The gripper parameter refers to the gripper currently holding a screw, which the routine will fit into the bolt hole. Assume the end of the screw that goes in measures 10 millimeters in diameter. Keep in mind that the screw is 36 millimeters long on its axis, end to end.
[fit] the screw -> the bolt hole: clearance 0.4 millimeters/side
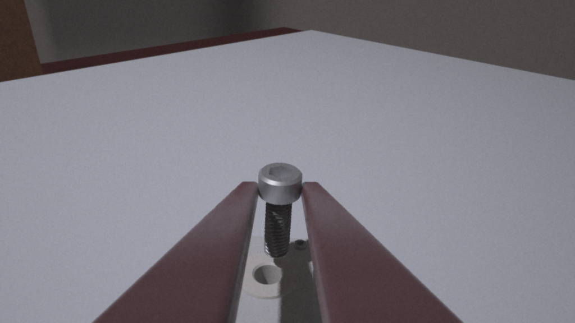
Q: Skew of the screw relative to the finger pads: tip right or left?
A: left
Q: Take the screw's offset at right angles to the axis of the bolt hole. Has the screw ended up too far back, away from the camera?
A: Yes
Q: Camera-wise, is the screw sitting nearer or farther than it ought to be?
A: farther
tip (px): [276, 250]
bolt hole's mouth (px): [268, 273]
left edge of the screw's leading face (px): [264, 250]
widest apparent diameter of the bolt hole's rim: 28 px
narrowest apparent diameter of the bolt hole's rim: 20 px
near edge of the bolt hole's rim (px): [267, 283]
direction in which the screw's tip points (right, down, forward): [-0.05, 0.88, 0.48]
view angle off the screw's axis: 49°
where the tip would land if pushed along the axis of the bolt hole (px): [276, 264]
